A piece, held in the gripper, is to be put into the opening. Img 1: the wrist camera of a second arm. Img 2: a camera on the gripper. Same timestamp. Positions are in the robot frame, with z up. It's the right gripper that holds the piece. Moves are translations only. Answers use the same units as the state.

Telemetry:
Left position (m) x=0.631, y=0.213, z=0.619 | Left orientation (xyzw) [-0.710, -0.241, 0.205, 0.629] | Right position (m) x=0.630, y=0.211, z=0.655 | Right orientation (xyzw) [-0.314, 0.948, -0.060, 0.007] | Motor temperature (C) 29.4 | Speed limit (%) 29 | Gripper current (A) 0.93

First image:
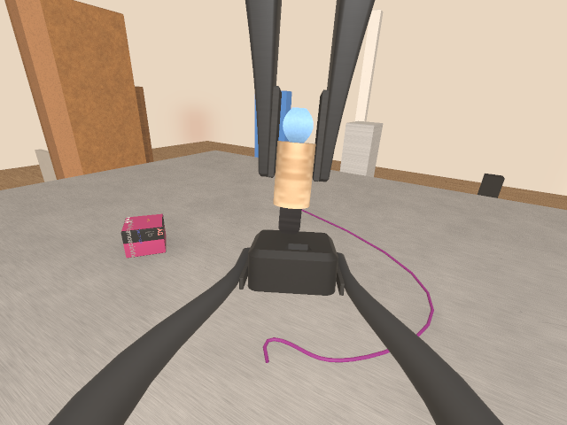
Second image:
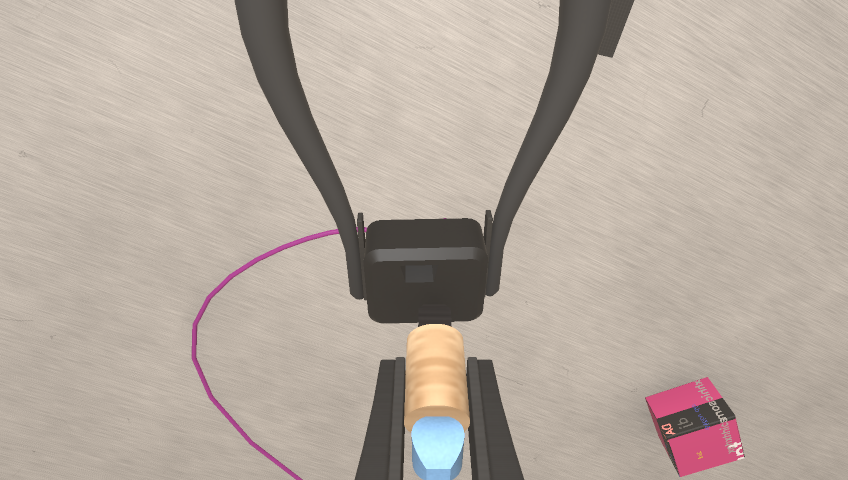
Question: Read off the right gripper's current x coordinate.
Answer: 0.630
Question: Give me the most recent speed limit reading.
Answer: 29%
